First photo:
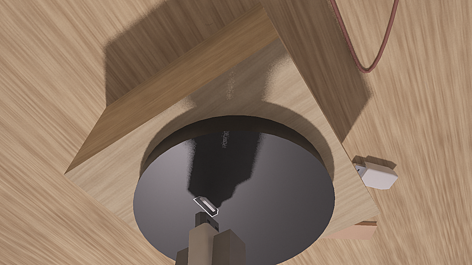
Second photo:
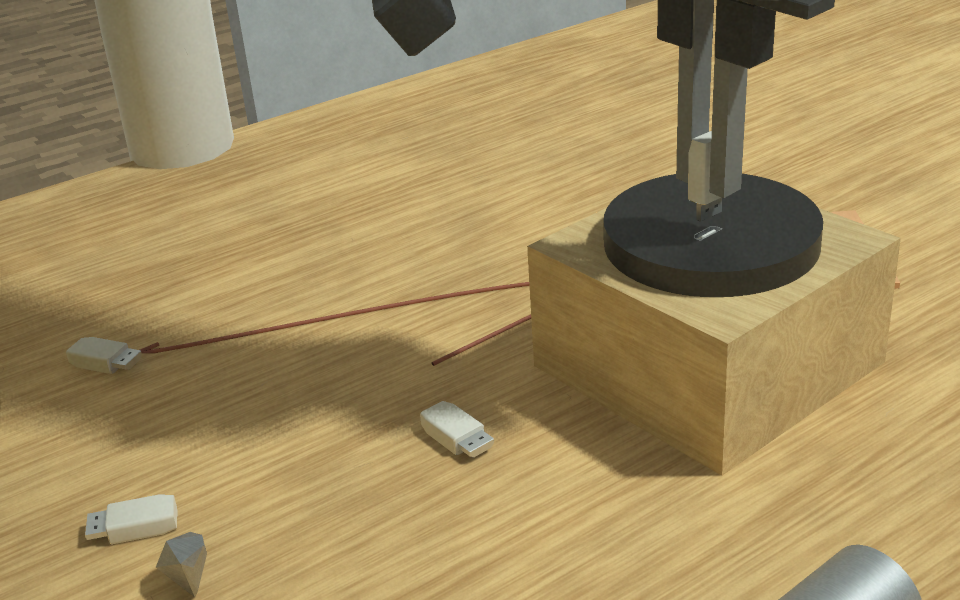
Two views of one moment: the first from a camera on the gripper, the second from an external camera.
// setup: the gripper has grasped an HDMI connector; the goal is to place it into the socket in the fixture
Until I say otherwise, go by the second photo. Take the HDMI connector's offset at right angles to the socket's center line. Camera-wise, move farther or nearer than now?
Nearer

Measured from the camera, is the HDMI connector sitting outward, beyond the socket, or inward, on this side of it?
Outward

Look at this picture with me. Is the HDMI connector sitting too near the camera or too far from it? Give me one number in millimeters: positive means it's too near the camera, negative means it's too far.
-0.8 mm

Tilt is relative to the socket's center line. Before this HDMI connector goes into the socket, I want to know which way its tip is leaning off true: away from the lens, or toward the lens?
Toward the lens

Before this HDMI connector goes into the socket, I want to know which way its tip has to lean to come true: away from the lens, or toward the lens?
Away from the lens
